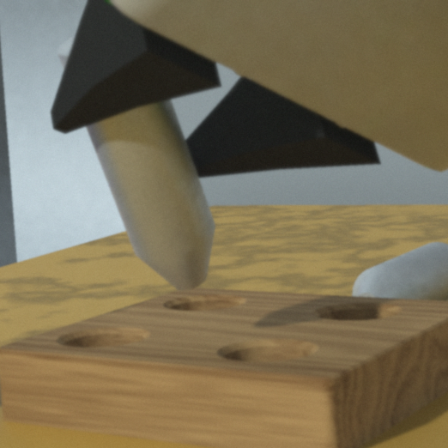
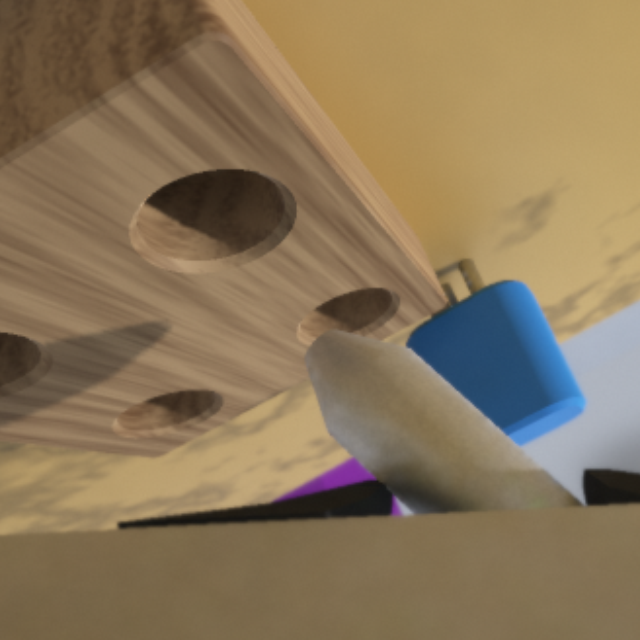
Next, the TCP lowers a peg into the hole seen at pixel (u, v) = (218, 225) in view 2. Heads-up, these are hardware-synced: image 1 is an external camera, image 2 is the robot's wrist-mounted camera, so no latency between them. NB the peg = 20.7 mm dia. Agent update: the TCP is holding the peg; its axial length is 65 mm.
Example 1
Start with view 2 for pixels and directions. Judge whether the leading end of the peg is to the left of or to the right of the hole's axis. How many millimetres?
7.8 mm right
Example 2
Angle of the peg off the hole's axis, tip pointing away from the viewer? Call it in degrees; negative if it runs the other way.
+4
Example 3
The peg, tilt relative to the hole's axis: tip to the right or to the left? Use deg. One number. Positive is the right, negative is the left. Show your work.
Tip at (322, 347)
30 mm back along its center line: (443, 459)
If it were straight, that would be at (387, 499)
The difference has a component of 66.5 px to the right
At about 5.84 px/mm, that's 66.5 / 5.84 = 11.4 mm
Its rear end leans asin(11.4 / 30) = 22° that way, so its tip points to the left
Answer: -22
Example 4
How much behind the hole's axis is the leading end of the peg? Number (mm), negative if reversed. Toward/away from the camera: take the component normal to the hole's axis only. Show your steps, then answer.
View 2: tip at (322, 347), hole at (218, 225)
View 1: tip at (190, 281), hole at (267, 350)
Let g be the gap along the axis, d the offset away from view 2's camera, and s the offset to the right in view 2
s ≈ 7.8 mm
In view 2 it looks 23.7 mm out along the axis: 0.82 g + 0.57 d - 0.02 s = 23.7
In view 1 it looks -18.0 mm across the axis (right is positive): -0.64 d - 0.77 s = -18.0
Solving: g = 16.1 mm, d = 18.7 mm
Answer: +18.7
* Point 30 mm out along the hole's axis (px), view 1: (261, 226)
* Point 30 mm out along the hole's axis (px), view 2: (290, 399)
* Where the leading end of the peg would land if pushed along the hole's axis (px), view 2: (289, 271)
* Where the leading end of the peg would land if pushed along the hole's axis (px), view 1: (194, 345)
